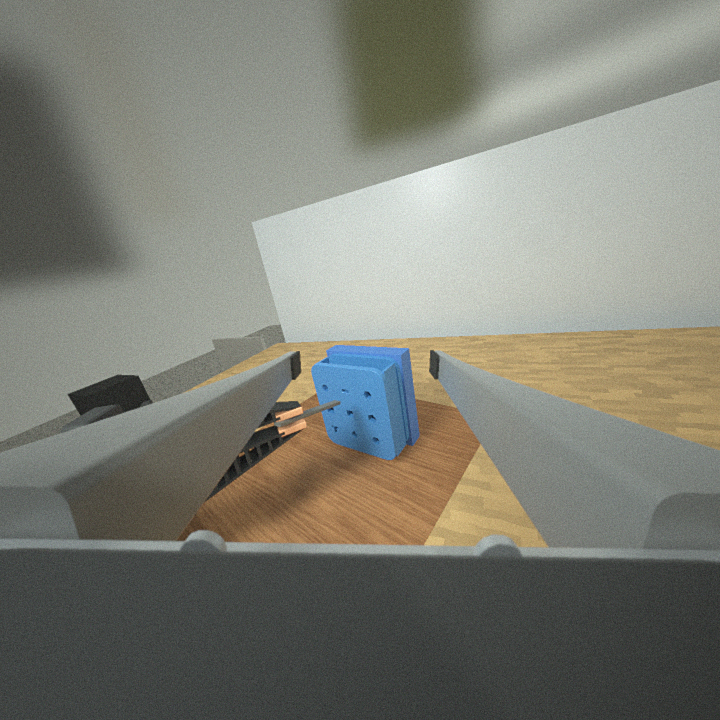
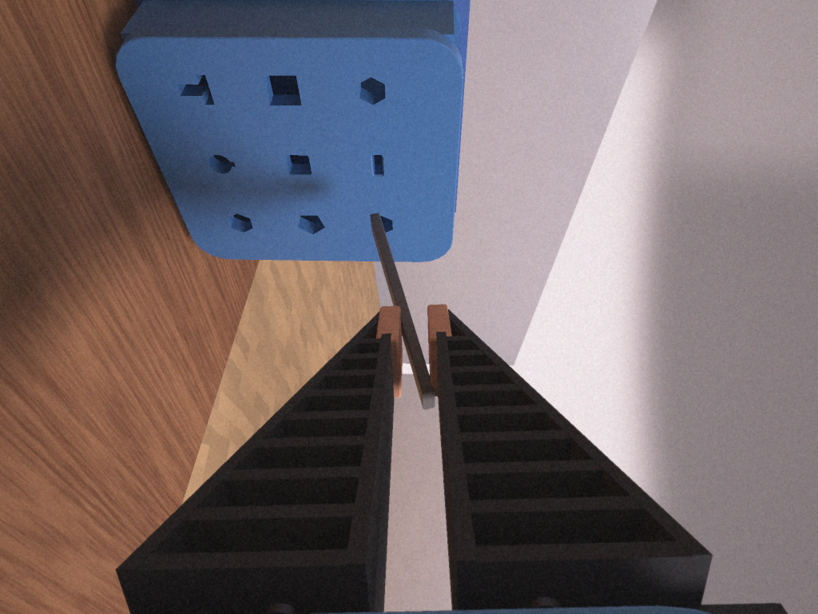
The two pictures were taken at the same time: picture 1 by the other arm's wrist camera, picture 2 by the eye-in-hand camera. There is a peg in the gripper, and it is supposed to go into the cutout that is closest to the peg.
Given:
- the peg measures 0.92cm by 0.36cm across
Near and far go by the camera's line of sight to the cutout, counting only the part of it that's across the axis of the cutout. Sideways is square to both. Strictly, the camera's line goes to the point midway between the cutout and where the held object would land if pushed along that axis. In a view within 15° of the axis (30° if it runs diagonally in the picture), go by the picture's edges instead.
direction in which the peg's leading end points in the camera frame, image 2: [-0.24, -0.75, 0.62]

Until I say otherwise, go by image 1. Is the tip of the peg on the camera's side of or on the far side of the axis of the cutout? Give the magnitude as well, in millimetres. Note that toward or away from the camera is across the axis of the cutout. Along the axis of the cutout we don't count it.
camera's side, 6.3 mm

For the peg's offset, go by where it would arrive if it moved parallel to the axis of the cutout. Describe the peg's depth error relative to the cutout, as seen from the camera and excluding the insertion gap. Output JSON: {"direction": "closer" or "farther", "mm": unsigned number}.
{"direction": "closer", "mm": 6.3}
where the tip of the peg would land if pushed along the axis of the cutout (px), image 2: (379,181)
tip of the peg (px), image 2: (375,222)
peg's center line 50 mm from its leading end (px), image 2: (406,326)
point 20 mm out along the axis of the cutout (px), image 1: (334,399)
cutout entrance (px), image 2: (377,165)
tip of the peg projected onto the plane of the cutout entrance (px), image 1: (350,391)
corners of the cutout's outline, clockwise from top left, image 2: (371,155), (381,155), (383,175), (373,175)
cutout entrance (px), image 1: (345,391)

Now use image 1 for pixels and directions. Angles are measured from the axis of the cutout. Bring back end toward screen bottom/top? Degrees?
Toward screen bottom, 13.4°

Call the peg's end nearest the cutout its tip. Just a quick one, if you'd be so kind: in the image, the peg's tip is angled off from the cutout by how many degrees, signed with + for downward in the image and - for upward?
+13.4°
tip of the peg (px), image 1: (337,402)
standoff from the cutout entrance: 23.7 mm
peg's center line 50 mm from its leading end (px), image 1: (301,415)

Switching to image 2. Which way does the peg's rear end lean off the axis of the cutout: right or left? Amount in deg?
right, 14.9°

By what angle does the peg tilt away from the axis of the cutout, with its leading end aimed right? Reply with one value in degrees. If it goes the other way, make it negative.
-14.9
